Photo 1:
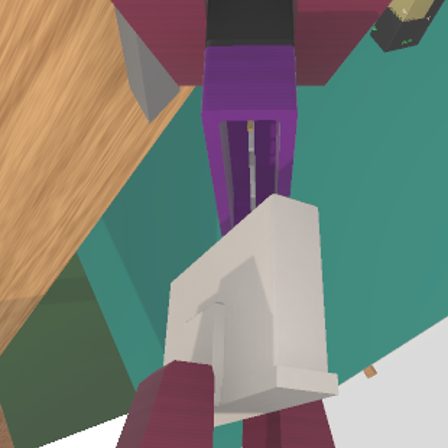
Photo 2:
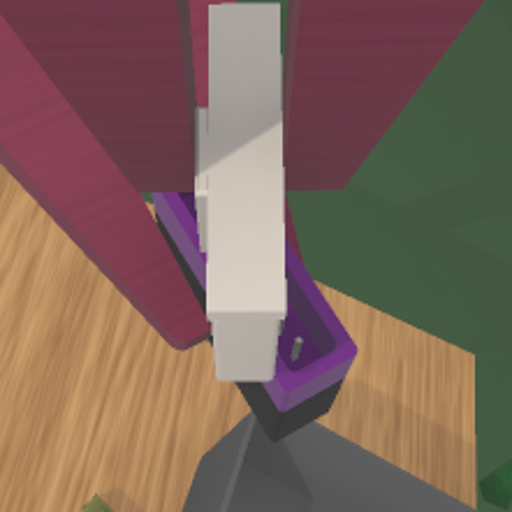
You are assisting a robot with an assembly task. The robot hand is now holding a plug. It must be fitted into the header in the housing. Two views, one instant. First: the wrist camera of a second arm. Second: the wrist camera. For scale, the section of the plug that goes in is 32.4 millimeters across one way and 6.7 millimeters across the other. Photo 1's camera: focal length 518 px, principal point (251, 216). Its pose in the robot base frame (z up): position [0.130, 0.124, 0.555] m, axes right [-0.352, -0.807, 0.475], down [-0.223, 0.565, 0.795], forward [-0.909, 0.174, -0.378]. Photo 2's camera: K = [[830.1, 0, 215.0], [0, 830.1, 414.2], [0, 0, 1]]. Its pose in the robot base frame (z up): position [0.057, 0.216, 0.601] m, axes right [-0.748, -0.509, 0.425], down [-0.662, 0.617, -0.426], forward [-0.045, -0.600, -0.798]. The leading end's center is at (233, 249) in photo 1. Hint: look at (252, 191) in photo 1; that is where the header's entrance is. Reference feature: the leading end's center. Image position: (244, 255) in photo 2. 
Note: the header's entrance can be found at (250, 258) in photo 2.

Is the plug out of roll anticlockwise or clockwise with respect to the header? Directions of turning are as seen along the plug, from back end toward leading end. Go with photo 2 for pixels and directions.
clockwise
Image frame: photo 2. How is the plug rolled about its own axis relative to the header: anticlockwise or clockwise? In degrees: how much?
clockwise, 30 degrees
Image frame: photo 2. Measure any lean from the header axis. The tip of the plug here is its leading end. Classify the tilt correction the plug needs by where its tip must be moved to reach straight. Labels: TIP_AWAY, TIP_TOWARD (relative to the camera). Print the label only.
TIP_AWAY
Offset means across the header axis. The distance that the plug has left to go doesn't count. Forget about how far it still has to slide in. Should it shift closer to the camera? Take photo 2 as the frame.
No
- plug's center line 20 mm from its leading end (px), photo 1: (229, 396)
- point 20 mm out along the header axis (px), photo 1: (251, 327)
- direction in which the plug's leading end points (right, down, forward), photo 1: [0.01, -0.87, 0.49]
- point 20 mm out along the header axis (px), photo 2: (256, 177)
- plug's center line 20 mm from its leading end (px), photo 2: (245, 160)
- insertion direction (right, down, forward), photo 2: [0.01, 0.25, 0.97]
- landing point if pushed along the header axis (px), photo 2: (242, 282)
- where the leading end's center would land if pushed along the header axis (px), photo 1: (234, 199)
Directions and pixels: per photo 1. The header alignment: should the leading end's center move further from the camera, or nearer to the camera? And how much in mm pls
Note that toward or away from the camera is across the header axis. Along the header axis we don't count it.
nearer, 2.6 mm
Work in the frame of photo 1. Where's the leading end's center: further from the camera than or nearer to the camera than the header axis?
further
